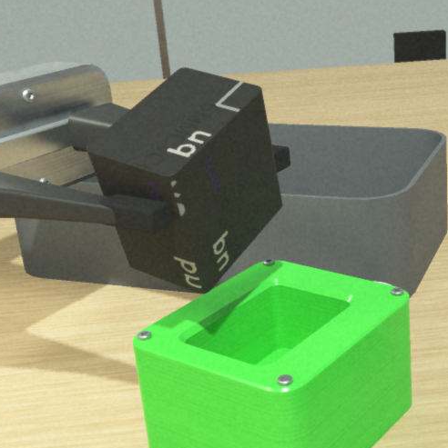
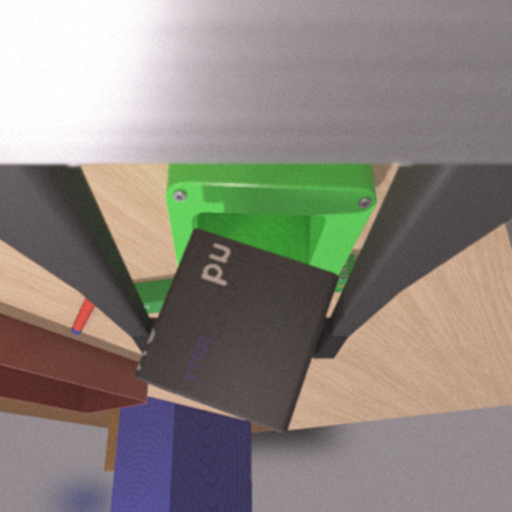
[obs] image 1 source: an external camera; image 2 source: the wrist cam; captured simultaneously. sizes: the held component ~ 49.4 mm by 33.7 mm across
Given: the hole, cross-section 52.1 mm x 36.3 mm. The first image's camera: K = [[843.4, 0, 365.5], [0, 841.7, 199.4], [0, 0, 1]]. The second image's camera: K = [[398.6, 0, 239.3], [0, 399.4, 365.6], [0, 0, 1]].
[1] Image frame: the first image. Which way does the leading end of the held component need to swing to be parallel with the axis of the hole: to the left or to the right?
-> left
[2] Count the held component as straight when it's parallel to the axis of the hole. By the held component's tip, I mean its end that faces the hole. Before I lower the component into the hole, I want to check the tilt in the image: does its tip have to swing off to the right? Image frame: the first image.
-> No
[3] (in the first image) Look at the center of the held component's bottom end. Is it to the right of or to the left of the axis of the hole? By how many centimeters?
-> left, 1.84 cm
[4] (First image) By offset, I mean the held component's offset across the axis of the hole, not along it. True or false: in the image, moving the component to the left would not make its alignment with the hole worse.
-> False
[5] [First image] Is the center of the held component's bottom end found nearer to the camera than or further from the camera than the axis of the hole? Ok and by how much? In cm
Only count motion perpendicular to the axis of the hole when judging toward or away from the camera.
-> further, 1.57 cm
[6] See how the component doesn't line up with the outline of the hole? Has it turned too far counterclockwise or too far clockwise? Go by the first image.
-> counterclockwise
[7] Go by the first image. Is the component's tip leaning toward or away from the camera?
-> It's leaning away from the camera.
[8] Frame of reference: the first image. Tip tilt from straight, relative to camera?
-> 21.3° away from the camera.
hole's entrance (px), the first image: [270, 317]
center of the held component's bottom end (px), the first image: [208, 234]
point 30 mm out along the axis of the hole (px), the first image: [263, 238]
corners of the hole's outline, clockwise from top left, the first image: [179, 337], [275, 278], [354, 298], [264, 364]
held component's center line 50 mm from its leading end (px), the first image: [177, 119]
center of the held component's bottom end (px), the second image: [263, 271]
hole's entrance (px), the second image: [258, 245]
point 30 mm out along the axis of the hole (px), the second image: [259, 308]
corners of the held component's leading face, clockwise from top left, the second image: [191, 225], [341, 274], [322, 307], [204, 268]
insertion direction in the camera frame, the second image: [0.00, -0.95, 0.31]
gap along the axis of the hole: 2.75 cm
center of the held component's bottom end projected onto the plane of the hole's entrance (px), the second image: [262, 206]
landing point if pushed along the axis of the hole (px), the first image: [216, 303]
